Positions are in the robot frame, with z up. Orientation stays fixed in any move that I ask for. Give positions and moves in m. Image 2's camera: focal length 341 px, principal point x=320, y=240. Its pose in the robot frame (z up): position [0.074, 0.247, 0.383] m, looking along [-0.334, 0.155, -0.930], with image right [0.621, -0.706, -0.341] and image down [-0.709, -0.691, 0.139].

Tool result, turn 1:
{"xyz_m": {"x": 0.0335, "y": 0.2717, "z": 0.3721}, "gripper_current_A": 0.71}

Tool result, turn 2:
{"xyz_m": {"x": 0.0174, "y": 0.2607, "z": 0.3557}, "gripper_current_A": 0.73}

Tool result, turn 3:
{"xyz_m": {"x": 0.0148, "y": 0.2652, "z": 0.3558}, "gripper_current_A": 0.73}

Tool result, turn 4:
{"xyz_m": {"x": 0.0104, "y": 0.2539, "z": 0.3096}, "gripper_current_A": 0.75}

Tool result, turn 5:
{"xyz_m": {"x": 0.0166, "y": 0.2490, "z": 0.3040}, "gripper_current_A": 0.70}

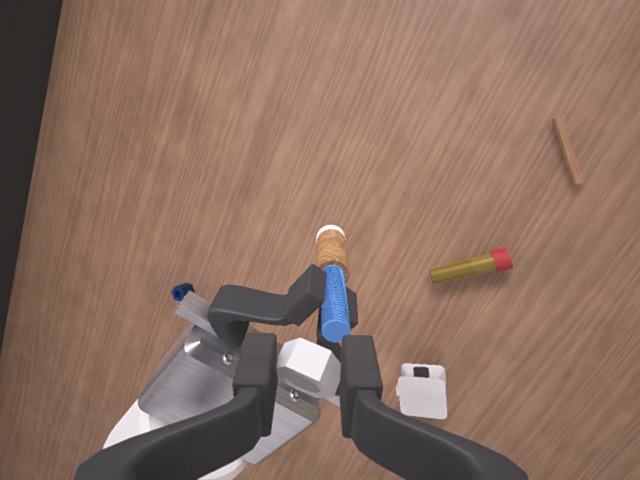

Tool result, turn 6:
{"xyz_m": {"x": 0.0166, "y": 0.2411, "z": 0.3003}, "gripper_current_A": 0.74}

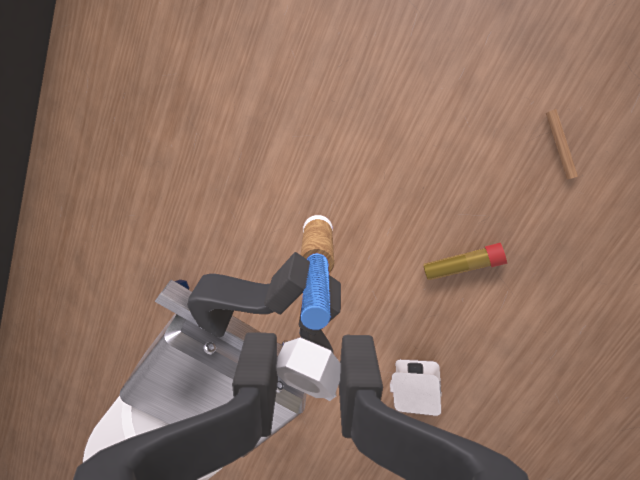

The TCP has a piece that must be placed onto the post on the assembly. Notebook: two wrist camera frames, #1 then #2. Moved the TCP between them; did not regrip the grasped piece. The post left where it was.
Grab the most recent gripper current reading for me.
0.74 A

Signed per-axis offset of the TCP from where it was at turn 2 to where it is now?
{"x": -0.0008, "y": -0.0196, "z": -0.0554}

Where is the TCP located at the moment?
{"x": 0.0166, "y": 0.2411, "z": 0.3003}

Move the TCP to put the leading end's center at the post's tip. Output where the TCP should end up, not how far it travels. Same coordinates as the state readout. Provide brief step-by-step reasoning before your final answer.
Now at {"x": 0.0166, "y": 0.2411, "z": 0.3003}
Move by {"x": 0.0000, "y": 0.0070, "z": -0.0147}
x: 0.0166 + 0.0000 = 0.0166
y: 0.2411 + 0.0070 = 0.2481
z: 0.3003 - 0.0147 = 0.2856
Answer: {"x": 0.0166, "y": 0.2481, "z": 0.2856}
